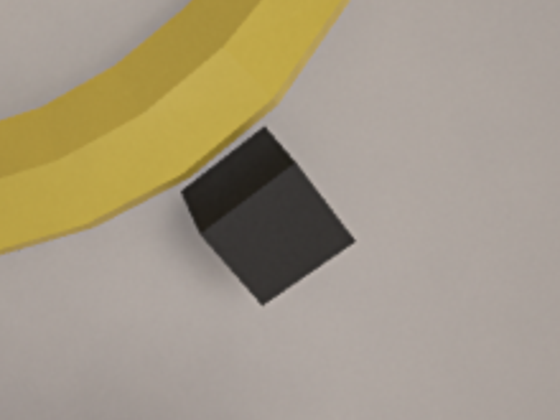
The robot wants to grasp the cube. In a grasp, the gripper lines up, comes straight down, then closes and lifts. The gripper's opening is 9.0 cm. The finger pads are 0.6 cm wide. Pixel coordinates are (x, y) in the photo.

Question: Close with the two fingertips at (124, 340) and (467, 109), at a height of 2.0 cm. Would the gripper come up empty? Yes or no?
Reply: No
